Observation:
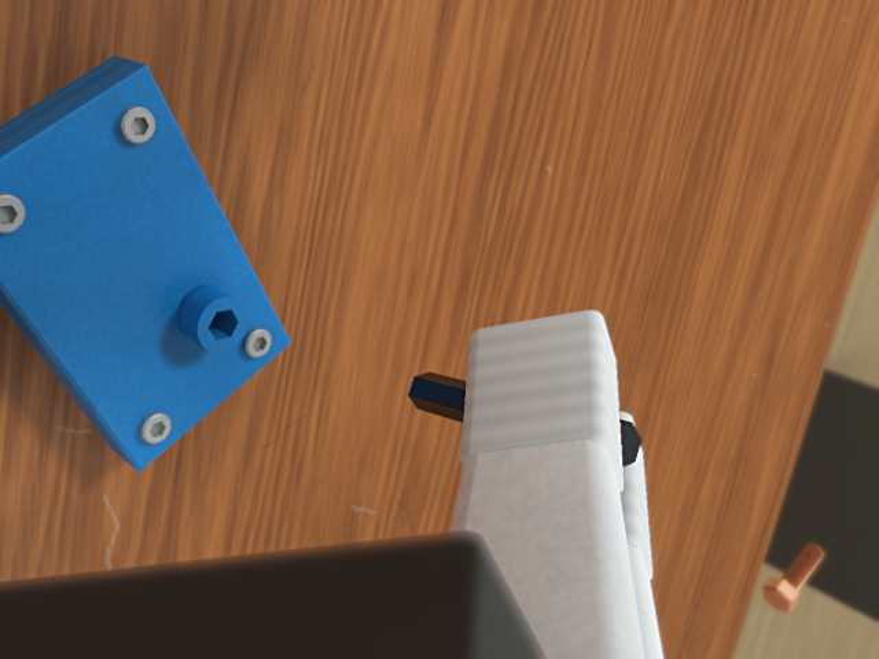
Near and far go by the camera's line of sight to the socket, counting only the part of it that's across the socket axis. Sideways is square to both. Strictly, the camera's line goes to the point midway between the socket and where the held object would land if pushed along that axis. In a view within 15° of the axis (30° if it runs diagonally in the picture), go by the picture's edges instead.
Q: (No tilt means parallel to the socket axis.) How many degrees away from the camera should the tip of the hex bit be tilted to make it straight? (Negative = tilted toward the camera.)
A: -13°
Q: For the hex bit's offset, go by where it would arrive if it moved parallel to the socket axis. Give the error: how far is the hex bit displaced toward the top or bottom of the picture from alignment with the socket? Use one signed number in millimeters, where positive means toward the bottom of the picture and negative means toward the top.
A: -5.1 mm
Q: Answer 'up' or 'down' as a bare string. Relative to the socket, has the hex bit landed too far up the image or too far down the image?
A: up
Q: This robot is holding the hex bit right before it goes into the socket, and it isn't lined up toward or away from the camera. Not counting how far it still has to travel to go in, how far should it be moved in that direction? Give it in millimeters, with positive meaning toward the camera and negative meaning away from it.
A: +2.4 mm
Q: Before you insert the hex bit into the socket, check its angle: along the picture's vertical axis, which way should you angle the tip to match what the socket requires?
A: Up
